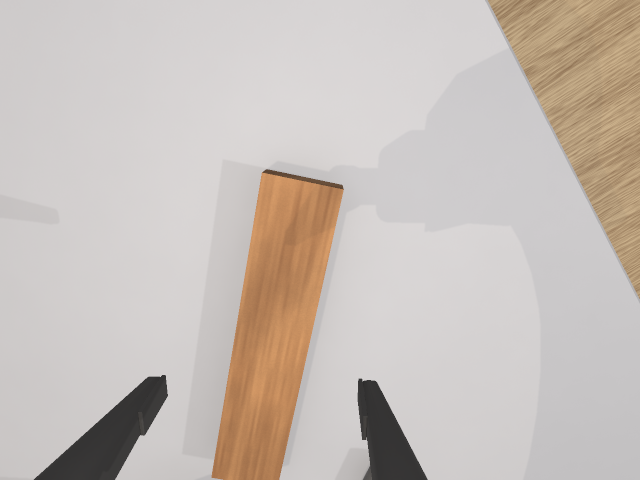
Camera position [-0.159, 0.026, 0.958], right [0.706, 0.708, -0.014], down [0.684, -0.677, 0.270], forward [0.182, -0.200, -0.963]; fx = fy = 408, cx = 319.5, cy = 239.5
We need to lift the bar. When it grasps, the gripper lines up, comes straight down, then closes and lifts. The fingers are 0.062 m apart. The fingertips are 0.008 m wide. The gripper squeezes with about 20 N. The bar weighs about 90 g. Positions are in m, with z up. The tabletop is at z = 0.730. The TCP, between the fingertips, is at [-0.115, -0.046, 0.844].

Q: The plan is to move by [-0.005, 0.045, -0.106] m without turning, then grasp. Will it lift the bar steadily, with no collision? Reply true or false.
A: false

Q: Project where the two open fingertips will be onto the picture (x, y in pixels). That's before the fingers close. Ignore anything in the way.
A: [283, 212] and [396, 213]

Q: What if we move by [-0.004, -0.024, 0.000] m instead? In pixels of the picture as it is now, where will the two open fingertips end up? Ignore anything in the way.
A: [113, 421] and [298, 424]
